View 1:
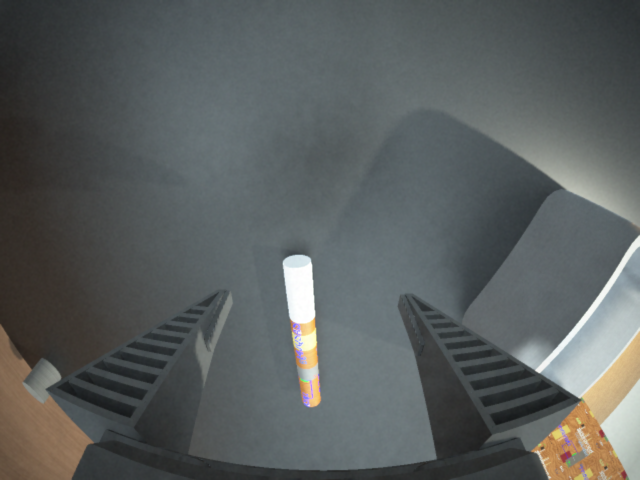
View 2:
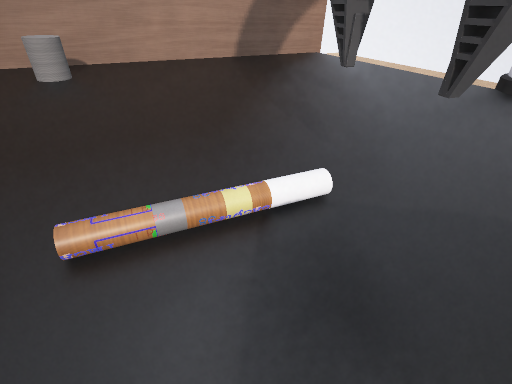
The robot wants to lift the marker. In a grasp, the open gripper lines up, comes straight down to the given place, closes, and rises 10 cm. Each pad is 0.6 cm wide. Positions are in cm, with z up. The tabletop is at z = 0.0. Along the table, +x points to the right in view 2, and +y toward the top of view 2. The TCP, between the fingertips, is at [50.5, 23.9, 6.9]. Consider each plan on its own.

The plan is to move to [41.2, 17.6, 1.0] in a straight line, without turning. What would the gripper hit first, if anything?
The marker

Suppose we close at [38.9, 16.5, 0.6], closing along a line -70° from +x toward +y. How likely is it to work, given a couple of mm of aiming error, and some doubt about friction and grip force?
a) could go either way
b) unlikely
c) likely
b

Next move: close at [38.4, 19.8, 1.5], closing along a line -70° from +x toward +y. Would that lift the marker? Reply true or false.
false

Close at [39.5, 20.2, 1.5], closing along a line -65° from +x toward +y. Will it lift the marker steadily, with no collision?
No

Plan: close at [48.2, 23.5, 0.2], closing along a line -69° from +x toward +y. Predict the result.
It's held firmly, and lifts cleanly.
